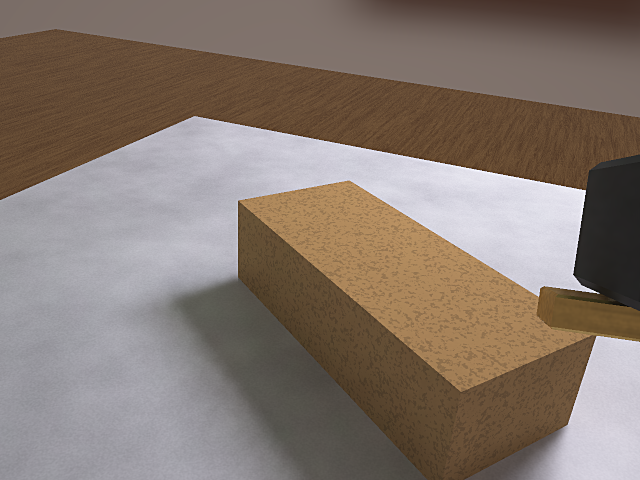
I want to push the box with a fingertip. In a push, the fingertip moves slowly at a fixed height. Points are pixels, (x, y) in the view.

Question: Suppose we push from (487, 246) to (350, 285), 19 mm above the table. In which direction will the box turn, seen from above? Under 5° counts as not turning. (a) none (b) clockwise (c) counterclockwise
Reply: c
